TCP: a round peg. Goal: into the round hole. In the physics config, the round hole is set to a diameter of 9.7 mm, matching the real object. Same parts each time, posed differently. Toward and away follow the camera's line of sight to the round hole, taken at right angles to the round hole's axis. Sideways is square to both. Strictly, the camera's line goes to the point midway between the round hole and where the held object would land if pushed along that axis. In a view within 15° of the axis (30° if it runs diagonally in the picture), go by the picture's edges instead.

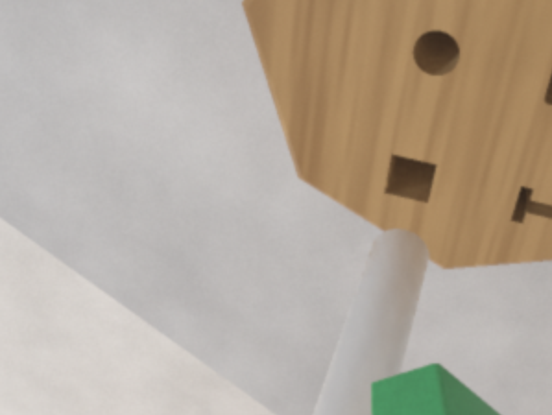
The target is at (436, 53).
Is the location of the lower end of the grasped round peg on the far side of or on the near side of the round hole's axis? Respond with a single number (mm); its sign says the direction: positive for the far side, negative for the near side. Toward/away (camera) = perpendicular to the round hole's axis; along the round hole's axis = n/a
5
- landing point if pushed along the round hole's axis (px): (451, 82)
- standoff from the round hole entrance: 63 mm

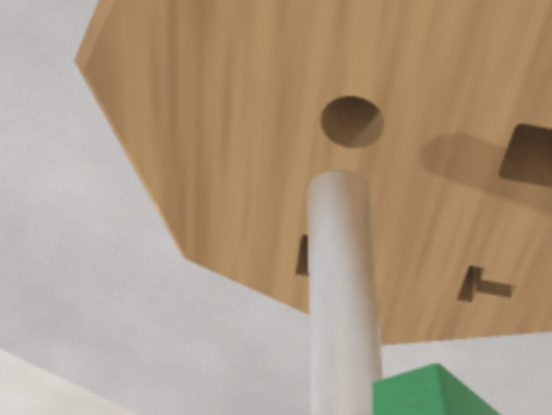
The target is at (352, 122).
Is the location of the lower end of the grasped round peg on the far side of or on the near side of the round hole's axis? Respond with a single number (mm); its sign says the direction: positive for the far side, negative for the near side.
1
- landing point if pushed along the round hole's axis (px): (347, 129)
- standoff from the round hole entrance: 13 mm

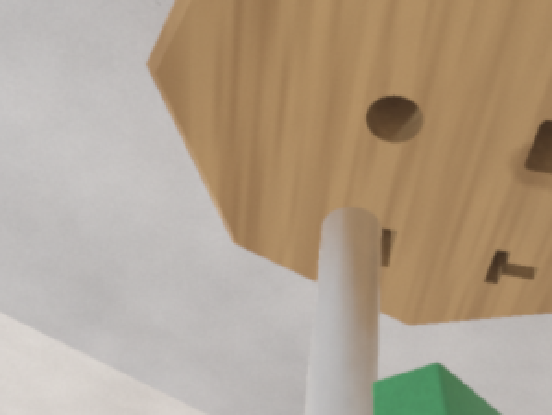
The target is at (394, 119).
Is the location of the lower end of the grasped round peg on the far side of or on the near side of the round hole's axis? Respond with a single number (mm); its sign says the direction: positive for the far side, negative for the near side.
2
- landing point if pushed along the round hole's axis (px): (366, 124)
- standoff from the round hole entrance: 25 mm

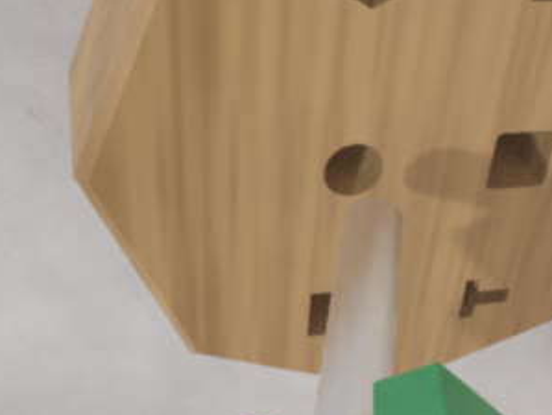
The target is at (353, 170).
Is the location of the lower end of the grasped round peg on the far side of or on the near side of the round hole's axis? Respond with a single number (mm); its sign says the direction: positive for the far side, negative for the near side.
0
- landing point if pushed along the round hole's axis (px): (353, 170)
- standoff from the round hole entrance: 12 mm

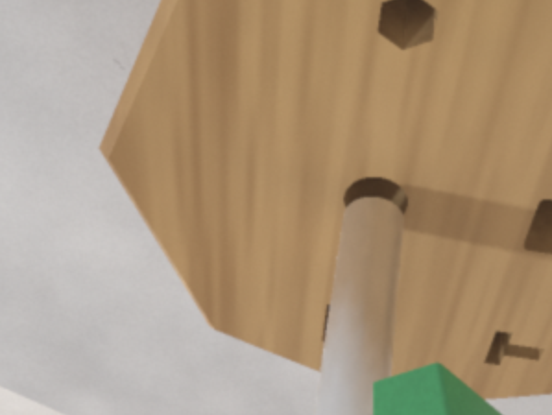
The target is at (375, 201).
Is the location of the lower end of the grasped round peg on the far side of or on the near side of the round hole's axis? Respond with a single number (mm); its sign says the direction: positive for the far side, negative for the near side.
0
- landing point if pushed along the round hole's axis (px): (375, 201)
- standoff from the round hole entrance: 3 mm

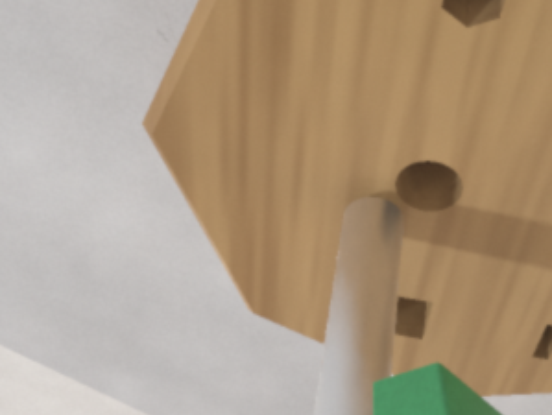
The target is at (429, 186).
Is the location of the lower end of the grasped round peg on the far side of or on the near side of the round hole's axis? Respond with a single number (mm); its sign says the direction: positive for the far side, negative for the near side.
6
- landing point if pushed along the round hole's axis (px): (375, 209)
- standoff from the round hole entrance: 1 mm

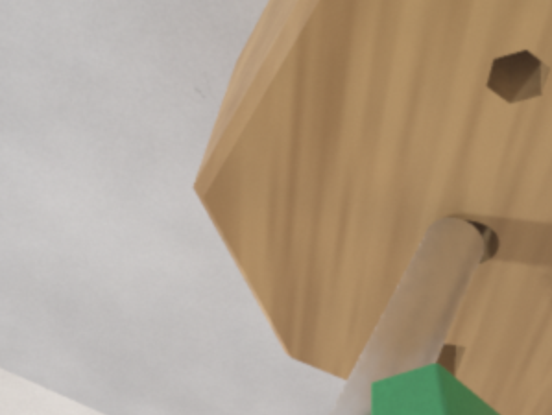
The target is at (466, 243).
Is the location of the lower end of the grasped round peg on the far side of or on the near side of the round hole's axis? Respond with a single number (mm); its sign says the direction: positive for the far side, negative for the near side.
-2
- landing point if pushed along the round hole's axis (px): (457, 233)
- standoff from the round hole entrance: 1 mm

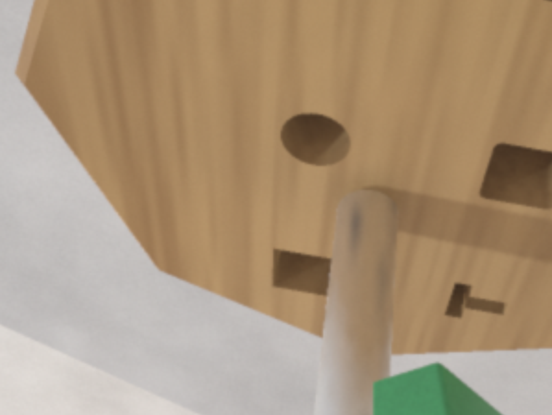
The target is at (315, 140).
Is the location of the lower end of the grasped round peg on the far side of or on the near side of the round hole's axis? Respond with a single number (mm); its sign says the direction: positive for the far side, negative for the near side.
11
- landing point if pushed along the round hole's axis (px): (368, 204)
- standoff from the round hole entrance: 0 mm
